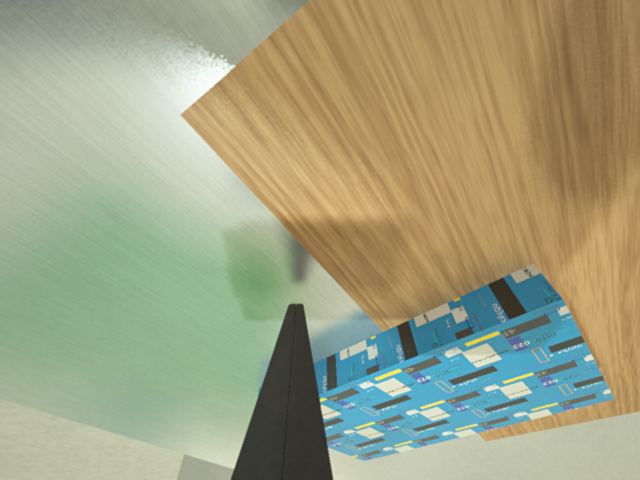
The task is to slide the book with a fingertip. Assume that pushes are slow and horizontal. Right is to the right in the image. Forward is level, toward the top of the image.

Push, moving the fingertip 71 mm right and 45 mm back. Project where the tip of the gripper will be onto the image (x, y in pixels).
(426, 359)

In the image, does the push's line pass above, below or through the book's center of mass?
Above it

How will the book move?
It slides, and turns clockwise by about 10° (seen from above).

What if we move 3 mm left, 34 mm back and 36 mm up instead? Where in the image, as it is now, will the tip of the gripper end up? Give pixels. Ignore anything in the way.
(290, 425)

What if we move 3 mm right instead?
(303, 310)

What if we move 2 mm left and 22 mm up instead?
(289, 355)

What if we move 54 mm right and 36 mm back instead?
(399, 350)
